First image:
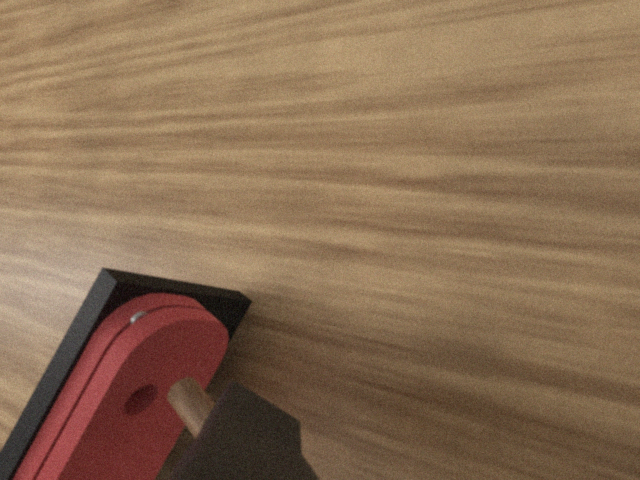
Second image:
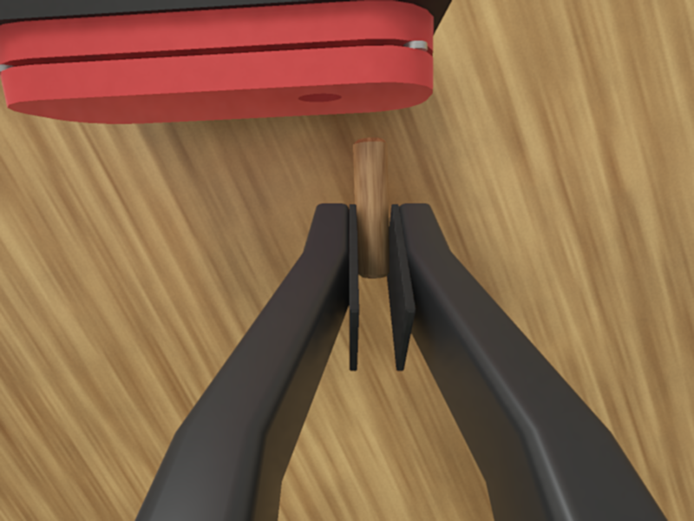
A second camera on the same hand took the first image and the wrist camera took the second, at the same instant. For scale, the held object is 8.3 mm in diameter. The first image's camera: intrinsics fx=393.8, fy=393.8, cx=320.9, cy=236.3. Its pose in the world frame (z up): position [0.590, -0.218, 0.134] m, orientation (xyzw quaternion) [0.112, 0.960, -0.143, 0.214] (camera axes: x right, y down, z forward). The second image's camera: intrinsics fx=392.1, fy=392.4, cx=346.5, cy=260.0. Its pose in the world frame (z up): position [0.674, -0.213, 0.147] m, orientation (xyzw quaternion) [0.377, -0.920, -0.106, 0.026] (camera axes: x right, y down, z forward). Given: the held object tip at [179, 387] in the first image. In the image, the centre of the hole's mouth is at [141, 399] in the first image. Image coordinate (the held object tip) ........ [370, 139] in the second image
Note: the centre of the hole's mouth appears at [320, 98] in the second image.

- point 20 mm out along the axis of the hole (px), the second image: [324, 183]
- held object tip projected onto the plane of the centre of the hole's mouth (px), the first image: [159, 365]
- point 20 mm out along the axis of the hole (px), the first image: [180, 448]
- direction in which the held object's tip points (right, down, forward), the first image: [-0.70, -0.42, 0.57]
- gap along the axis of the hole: 10.2 mm

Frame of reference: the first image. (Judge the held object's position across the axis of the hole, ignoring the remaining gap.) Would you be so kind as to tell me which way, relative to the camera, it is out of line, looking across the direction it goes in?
Toward the camera

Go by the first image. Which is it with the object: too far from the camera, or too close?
Too close to the camera, 7.3 mm.

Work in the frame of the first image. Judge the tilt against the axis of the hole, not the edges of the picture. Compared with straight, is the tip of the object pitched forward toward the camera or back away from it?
The tip is pitched back away from the camera.

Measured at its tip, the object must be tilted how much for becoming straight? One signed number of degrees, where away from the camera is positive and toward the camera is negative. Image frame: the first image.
-4°
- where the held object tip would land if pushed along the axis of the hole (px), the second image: [368, 95]
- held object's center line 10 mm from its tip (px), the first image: [198, 411]
